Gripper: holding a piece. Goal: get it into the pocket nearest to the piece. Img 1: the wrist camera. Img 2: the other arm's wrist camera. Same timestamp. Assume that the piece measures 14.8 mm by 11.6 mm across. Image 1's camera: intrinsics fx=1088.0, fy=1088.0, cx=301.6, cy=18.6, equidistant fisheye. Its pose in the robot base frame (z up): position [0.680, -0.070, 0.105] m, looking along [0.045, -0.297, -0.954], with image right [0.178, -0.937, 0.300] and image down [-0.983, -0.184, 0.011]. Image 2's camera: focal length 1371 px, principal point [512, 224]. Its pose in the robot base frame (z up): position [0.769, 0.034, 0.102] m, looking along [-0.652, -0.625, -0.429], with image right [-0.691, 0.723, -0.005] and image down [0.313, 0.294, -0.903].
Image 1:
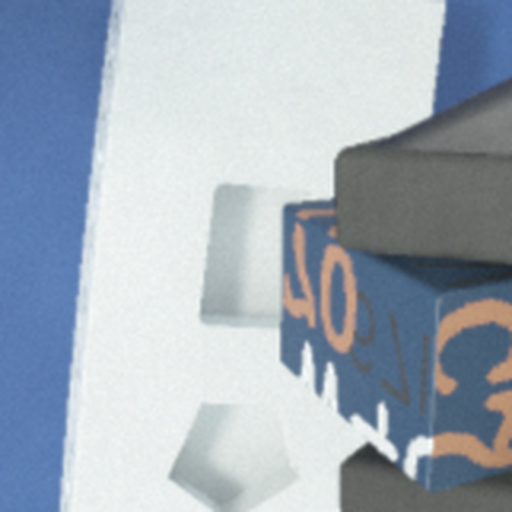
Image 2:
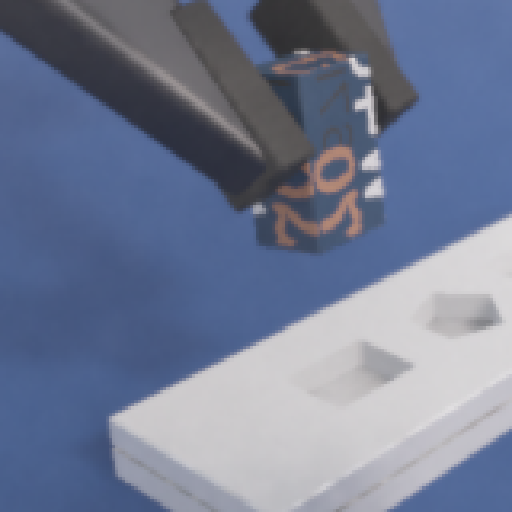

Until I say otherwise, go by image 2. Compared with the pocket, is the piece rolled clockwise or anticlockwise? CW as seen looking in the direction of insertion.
Anticlockwise

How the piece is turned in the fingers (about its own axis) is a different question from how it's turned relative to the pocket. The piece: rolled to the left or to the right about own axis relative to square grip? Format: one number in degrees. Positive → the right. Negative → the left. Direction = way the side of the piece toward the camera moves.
0

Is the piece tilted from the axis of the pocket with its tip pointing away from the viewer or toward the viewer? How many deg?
Toward, 9°

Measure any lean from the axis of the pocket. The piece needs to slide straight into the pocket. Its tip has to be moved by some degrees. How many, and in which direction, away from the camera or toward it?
9 degrees, away from the camera.

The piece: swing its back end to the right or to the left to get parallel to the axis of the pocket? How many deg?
Right, 3°

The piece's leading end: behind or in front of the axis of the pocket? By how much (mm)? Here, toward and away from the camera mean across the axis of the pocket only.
In front, 2.5 mm

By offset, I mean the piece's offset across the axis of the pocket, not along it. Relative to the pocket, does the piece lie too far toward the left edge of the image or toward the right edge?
It lies too far toward the left edge.

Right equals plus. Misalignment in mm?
-2.7 mm
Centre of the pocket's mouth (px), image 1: [262, 258]
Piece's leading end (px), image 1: [341, 278]
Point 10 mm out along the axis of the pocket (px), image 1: [289, 280]
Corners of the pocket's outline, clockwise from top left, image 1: [214, 182], [326, 191], [308, 330], [197, 325]
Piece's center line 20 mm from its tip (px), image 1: [469, 360]
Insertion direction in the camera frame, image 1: [-0.30, -0.01, 0.95]
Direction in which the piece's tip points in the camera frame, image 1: [-0.42, -0.09, 0.90]
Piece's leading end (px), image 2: [322, 234]
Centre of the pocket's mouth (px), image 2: [350, 372]
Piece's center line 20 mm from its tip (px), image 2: [305, 94]
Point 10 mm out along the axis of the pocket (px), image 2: [347, 313]
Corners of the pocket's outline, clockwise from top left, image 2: [282, 379], [359, 338], [417, 365], [340, 409]
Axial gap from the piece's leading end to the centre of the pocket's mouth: 24.3 mm
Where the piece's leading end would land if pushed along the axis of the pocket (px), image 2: [333, 383]
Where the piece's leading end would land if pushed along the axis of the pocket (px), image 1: [265, 225]

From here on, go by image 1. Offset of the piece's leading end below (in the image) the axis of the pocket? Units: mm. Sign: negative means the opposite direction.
-3.7

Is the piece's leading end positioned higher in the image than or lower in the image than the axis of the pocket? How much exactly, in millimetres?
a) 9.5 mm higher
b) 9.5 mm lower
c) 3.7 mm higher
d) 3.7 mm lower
c
